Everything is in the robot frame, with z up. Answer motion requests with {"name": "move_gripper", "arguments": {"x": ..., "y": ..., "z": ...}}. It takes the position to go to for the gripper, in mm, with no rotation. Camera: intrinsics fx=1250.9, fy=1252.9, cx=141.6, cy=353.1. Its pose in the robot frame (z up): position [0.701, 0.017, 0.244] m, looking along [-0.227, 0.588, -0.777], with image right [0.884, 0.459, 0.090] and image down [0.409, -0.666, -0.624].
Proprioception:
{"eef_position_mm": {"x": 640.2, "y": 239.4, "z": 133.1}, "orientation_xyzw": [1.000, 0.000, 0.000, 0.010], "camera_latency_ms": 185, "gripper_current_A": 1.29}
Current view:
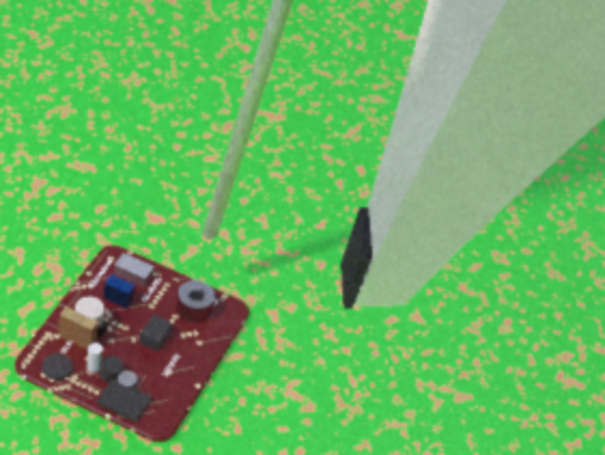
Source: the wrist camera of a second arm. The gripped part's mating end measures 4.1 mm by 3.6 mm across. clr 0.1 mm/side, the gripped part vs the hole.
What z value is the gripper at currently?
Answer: 133.1

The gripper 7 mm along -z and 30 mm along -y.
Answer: {"name": "move_gripper", "arguments": {"x": 640.2, "y": 209.4, "z": 126.1}}

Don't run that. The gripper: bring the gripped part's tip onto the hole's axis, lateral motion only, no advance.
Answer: {"name": "move_gripper", "arguments": {"x": 642.9, "y": 229.8, "z": 133.1}}
